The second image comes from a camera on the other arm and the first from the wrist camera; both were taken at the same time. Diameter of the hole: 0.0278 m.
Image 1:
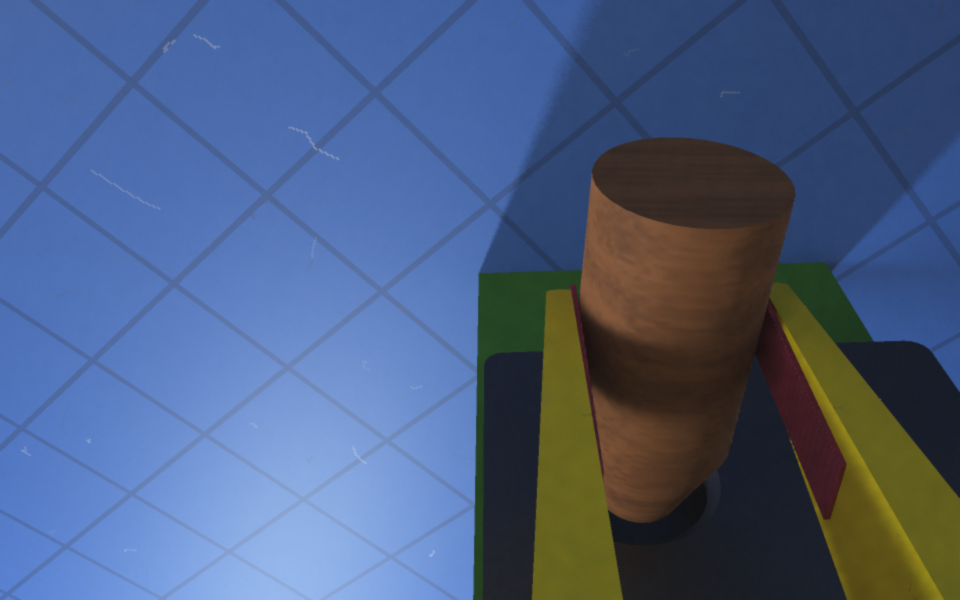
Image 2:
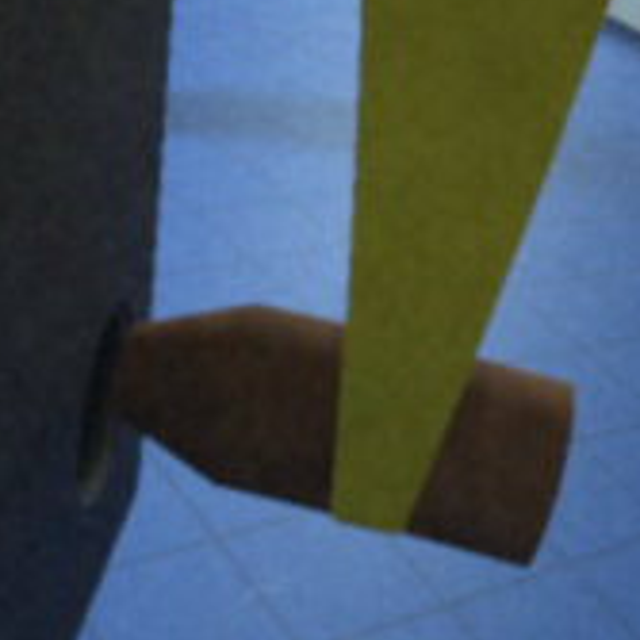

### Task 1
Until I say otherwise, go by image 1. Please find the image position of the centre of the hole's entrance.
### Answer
(633, 476)
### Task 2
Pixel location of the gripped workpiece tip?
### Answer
(636, 492)
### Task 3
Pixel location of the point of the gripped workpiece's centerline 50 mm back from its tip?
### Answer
(678, 255)
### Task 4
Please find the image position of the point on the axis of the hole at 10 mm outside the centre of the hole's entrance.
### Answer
(636, 437)
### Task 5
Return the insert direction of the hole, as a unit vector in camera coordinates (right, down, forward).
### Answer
[0.04, 0.82, 0.57]
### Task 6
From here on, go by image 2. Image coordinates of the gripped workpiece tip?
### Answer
(127, 370)
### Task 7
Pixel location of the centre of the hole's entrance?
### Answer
(107, 403)
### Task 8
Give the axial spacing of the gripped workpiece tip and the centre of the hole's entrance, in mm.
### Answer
2.6 mm
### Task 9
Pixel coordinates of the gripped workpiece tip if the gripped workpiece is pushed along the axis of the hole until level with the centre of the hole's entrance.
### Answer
(109, 367)
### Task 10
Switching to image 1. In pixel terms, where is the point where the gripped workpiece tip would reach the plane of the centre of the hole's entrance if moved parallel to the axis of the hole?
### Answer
(635, 502)
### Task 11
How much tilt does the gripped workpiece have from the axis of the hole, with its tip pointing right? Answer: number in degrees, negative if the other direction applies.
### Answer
-3
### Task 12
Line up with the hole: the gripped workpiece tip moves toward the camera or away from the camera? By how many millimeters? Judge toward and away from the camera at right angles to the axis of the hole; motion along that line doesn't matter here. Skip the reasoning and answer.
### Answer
Away, 6.2 mm
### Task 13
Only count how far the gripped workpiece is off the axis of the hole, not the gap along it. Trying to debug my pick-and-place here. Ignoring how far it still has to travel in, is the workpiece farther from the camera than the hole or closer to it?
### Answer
Closer
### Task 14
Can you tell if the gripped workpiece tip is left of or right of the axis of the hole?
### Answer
Right
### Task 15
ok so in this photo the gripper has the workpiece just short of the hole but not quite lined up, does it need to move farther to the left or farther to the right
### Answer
farther to the left
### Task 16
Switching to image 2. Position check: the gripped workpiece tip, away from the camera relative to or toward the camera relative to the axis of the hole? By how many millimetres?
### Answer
Toward, 3.2 mm
